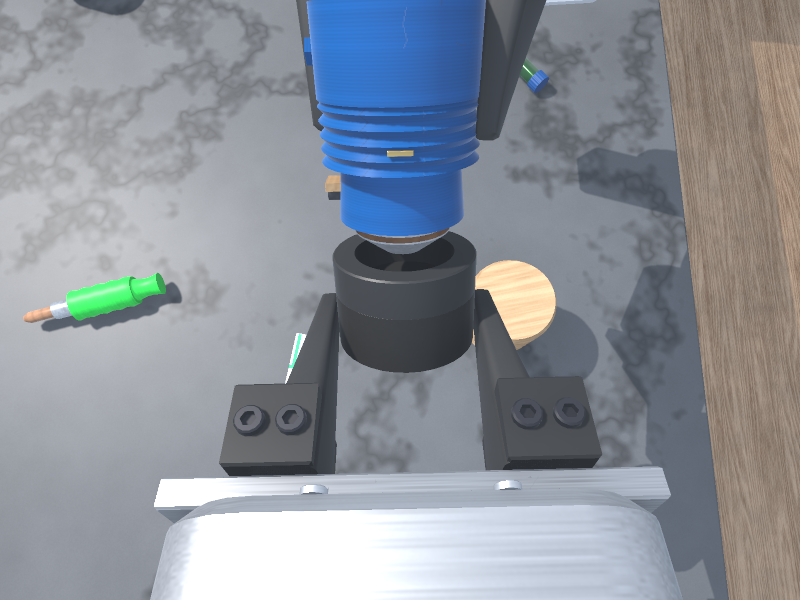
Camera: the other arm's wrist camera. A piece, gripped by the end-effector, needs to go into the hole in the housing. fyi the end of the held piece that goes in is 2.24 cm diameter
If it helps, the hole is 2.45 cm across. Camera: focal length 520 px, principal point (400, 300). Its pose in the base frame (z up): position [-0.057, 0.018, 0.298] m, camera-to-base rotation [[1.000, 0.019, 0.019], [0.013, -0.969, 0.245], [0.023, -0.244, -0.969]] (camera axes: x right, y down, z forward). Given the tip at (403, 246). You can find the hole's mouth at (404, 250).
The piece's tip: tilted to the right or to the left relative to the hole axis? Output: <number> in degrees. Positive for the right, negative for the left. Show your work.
Tip at (403, 246)
30 mm back along its center line: (399, 117)
If it were straight, that would be at (399, 117)
The difference has a component of 0.0 px to the right
At about 4.65 px/mm, that's 0.0 / 4.65 = 0.0 mm
Its tail end leans asin(0.0 / 30) = 0° that way
Final answer: 0
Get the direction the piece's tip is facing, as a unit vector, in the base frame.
[0.05, -0.74, -0.67]
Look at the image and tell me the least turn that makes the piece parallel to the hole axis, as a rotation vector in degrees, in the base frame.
[0, 0, 0]
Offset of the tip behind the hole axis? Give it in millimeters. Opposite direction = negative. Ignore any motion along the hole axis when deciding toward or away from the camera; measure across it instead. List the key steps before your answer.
Tip at (403, 246), hole at (404, 250)
Gap along the axis ≈ 1.3 mm
Pushed straight in, it lands at (403, 251)
Its miss has a component of 1.2 px toward the viewer
Scale that way ≈ 1.61 px/mm
Offset = 1.2 / 1.61 = 0.7 mm
Final answer: -0.7
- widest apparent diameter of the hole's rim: 100 px
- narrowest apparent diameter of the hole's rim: 39 px
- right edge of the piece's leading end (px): (421, 246)
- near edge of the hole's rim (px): (404, 271)
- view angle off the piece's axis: 67°
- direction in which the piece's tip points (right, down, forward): [0.03, 0.88, 0.48]
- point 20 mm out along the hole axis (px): (402, 168)
